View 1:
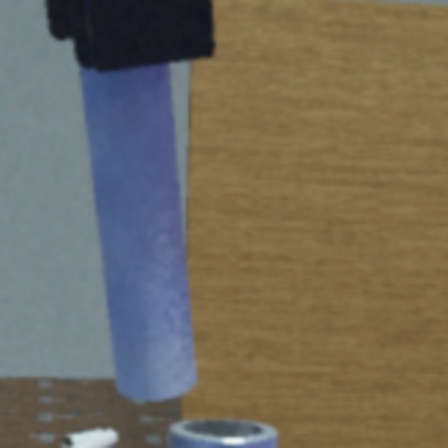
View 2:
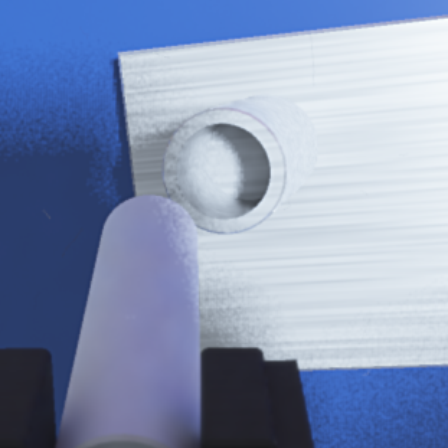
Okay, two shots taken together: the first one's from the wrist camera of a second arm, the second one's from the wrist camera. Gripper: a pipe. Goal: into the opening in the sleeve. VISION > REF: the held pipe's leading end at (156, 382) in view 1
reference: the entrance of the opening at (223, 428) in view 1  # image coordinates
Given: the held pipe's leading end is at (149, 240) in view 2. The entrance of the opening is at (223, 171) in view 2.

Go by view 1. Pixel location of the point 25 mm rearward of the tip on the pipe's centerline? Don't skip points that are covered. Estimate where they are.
(144, 264)
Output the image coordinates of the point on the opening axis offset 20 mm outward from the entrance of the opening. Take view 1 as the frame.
(227, 327)
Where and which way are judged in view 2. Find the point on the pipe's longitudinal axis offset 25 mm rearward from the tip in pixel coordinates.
(143, 301)
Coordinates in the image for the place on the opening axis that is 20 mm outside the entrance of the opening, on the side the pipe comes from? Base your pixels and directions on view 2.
(195, 187)
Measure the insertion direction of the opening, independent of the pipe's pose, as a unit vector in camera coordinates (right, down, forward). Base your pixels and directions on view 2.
[0.25, -0.19, 0.95]
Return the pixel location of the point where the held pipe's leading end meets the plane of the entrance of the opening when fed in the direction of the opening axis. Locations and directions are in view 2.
(161, 232)
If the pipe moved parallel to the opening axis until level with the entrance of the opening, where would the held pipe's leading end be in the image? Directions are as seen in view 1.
(155, 419)
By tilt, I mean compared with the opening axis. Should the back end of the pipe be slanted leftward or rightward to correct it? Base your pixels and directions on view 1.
It should be slanted rightward.
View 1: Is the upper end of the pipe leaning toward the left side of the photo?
Yes
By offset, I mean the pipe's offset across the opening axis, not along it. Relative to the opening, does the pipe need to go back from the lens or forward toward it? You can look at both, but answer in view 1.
Forward toward the lens, 7 mm.
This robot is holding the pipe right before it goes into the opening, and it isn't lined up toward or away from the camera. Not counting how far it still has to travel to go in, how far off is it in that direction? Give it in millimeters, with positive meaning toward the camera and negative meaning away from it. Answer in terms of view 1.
-7 mm
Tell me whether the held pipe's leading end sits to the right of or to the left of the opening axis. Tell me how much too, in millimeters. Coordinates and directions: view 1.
Left, 14 mm
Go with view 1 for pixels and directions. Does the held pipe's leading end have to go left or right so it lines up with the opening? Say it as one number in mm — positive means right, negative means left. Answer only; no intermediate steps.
14
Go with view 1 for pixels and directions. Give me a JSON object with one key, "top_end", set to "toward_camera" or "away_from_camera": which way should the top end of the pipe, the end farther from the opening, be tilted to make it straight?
{"top_end": "away_from_camera"}
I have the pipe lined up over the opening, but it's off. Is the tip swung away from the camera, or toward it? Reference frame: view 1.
Away from the camera.
